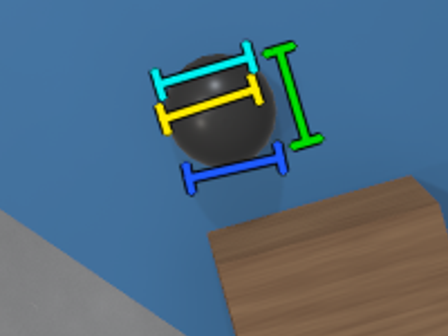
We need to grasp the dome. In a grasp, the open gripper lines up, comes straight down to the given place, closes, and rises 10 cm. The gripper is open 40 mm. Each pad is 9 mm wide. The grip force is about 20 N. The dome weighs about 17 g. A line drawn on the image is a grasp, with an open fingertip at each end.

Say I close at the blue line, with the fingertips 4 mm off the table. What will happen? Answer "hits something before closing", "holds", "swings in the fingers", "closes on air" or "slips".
slips
